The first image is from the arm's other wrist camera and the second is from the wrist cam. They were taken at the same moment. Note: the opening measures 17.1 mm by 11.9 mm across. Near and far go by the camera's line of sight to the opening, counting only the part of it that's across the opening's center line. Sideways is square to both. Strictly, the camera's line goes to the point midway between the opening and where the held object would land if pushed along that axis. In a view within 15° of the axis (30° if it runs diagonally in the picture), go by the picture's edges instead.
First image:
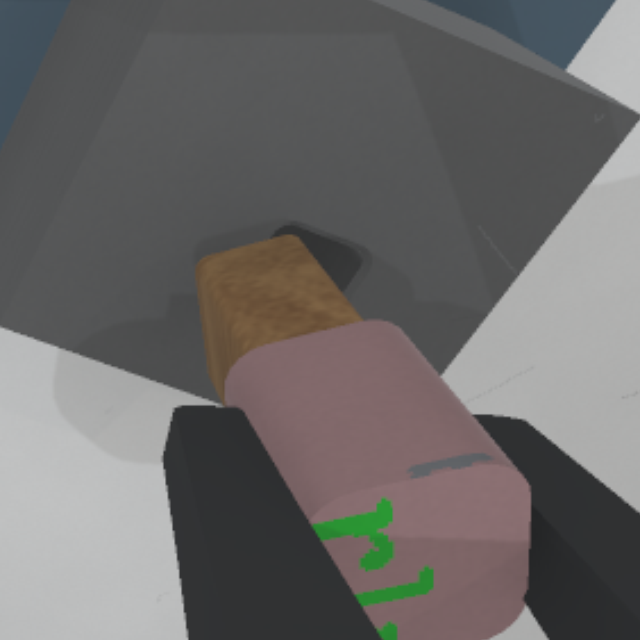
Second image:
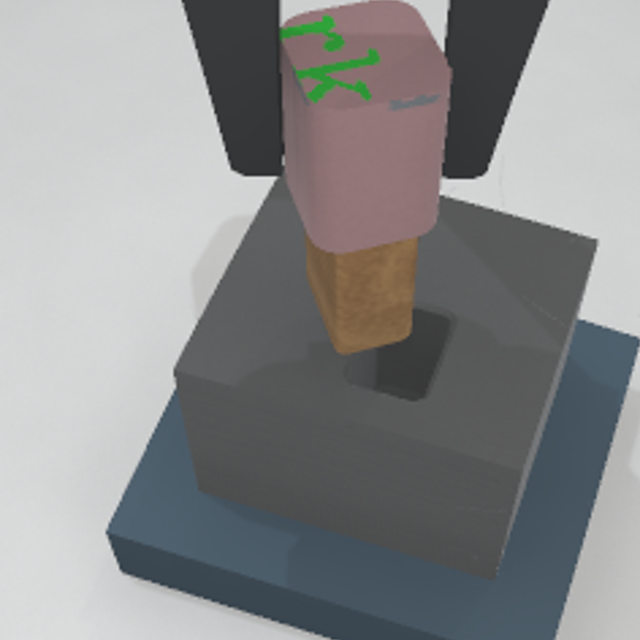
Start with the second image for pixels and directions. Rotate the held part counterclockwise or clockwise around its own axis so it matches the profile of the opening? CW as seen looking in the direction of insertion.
Clockwise
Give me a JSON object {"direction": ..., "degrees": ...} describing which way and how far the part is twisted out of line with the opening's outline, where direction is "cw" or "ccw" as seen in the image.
{"direction": "ccw", "degrees": 37}
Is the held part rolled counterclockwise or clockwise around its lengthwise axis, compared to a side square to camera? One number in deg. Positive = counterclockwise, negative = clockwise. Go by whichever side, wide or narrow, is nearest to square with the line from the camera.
19
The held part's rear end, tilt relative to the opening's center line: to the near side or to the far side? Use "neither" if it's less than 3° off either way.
neither
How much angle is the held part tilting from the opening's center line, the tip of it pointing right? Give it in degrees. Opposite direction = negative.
0
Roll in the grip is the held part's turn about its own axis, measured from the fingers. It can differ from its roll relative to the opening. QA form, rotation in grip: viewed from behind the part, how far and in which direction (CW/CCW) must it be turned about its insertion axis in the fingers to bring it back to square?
19° CW
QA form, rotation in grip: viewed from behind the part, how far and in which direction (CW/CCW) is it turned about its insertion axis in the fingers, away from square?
19° CCW
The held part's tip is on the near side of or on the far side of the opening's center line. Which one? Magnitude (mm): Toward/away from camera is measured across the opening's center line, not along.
Far side, 2.1 mm
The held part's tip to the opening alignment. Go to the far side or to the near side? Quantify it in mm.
Near side, 2.1 mm
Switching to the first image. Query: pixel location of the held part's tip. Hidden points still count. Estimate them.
(251, 308)
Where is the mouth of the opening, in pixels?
(286, 302)
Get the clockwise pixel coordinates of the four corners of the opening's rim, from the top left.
(283, 223), (372, 256), (289, 376), (205, 346)
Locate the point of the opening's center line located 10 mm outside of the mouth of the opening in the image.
(313, 341)
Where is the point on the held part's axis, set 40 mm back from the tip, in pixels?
(377, 509)
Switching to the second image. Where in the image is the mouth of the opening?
(401, 346)
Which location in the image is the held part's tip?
(358, 306)
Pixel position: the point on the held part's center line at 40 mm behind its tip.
(362, 105)
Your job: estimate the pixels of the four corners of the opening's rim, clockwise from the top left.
(382, 295), (455, 315), (421, 401), (344, 379)
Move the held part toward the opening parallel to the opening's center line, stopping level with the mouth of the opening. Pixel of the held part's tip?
(357, 333)
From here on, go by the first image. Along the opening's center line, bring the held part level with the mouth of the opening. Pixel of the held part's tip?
(235, 283)
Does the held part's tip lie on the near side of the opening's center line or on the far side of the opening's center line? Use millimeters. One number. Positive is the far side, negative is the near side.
-6.1
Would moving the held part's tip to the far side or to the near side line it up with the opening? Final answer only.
Far side
